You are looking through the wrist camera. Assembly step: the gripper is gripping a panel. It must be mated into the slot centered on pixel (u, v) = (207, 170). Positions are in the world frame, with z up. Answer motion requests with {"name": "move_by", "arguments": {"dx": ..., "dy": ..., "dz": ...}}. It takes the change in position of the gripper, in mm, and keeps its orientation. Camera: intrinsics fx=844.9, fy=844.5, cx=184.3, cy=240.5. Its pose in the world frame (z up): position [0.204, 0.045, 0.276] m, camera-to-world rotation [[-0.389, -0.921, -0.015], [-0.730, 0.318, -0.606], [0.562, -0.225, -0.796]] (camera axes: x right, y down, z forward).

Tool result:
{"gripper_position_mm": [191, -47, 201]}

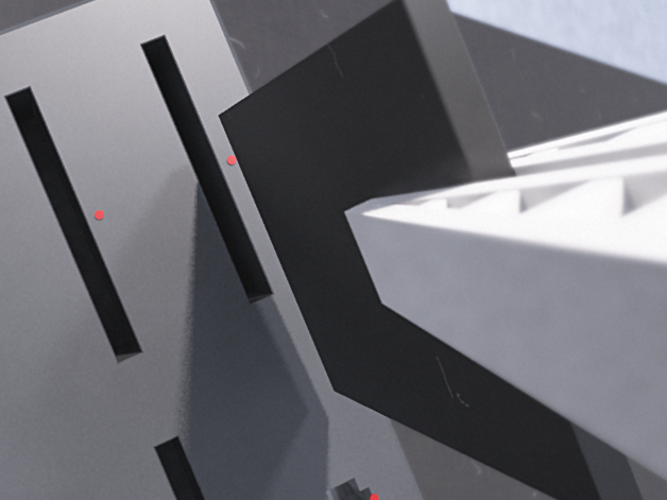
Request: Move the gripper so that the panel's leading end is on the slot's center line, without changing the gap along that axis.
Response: {"name": "move_by", "arguments": {"dx": 22, "dy": 5, "dz": -2}}
